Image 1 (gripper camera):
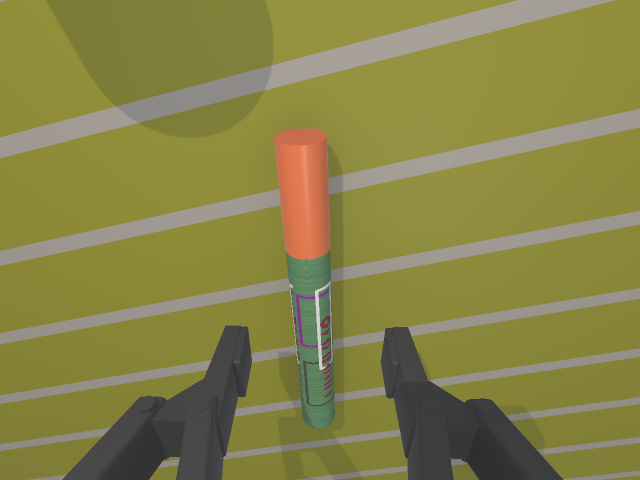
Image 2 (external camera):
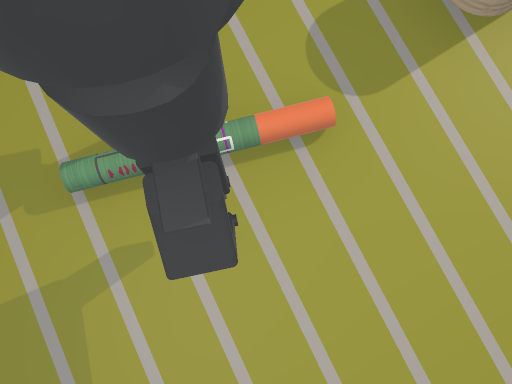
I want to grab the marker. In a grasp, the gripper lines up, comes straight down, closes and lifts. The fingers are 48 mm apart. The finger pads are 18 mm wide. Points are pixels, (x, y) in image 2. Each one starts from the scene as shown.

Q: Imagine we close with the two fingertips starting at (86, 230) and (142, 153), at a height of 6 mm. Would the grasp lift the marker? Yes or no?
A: No

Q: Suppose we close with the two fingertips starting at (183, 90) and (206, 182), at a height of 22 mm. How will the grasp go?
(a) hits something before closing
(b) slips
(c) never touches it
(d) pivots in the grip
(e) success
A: c

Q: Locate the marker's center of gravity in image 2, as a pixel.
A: (201, 143)

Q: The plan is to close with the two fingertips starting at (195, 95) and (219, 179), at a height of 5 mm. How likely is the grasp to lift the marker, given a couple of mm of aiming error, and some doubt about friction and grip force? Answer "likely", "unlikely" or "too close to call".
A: likely

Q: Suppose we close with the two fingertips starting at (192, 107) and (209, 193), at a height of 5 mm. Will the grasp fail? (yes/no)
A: no

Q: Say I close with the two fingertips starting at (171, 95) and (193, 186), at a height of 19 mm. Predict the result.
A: The fingers miss it, and close on air.

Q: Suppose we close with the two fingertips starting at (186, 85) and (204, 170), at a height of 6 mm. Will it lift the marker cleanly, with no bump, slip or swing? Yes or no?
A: Yes

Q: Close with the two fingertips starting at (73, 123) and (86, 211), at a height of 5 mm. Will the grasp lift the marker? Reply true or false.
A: true

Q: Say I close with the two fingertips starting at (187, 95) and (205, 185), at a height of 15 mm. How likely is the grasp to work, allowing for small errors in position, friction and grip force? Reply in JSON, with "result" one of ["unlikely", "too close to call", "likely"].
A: {"result": "unlikely"}
